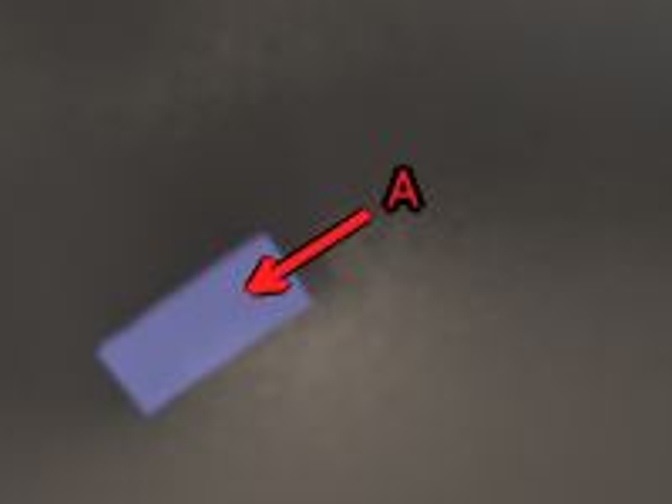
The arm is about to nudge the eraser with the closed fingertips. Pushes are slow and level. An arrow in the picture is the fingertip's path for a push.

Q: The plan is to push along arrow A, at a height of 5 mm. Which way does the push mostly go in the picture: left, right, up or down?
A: left

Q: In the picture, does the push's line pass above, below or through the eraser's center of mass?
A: Through it

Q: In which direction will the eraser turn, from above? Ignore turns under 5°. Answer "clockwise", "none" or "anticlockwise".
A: none
